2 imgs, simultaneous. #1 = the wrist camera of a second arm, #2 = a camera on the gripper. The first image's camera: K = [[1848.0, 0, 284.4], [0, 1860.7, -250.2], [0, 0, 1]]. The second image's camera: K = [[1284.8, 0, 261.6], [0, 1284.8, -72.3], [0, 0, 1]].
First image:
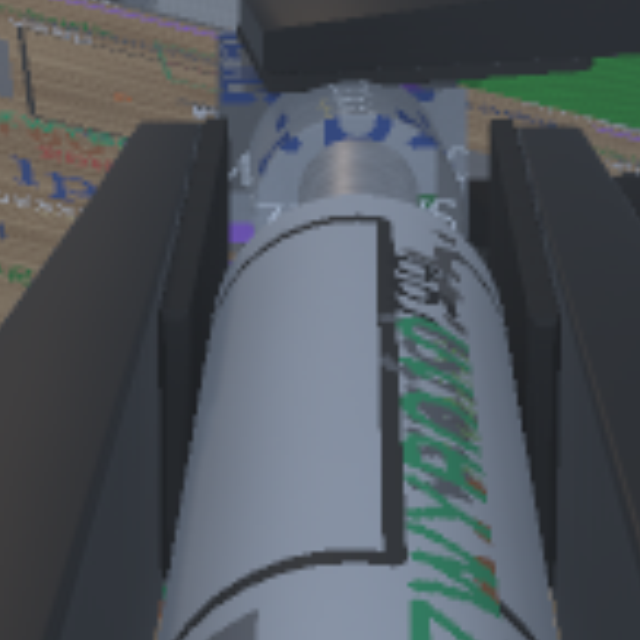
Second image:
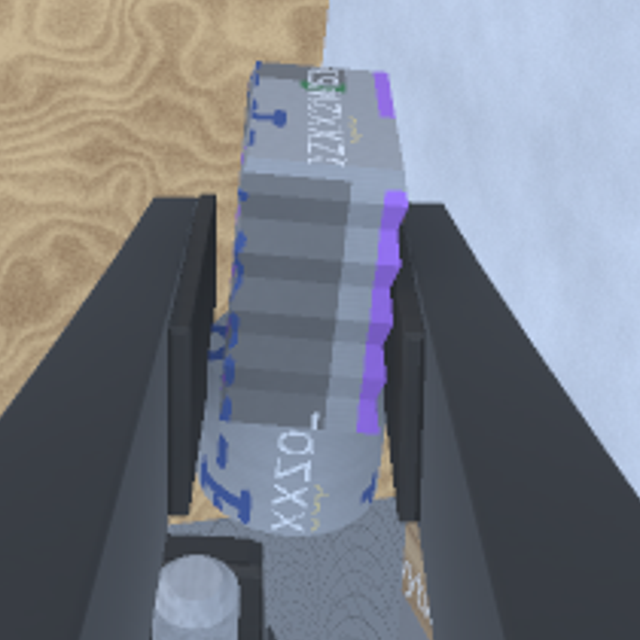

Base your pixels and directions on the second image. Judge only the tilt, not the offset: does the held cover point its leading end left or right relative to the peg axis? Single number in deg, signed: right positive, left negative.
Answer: -3
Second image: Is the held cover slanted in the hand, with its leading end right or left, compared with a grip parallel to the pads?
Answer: Left
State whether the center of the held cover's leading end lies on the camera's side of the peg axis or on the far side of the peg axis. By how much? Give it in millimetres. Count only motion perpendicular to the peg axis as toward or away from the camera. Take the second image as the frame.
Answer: 0.3 mm to the camera's side
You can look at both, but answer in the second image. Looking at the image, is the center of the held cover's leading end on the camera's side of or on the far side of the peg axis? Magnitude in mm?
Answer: 0.3 mm to the camera's side
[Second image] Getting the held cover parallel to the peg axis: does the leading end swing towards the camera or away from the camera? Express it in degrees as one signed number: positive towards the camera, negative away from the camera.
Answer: -5
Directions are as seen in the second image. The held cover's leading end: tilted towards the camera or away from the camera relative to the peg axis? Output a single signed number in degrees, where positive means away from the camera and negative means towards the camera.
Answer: -5
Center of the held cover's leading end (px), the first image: (359, 219)
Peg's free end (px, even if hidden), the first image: (358, 187)
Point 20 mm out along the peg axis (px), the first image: (358, 84)
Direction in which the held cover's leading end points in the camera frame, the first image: [0.06, 0.10, -0.99]
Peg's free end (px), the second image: (195, 578)
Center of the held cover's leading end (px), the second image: (286, 471)
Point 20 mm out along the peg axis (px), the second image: (197, 397)
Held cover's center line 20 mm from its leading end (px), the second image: (308, 261)
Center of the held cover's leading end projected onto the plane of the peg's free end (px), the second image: (281, 583)
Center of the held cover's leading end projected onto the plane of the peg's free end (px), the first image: (359, 298)
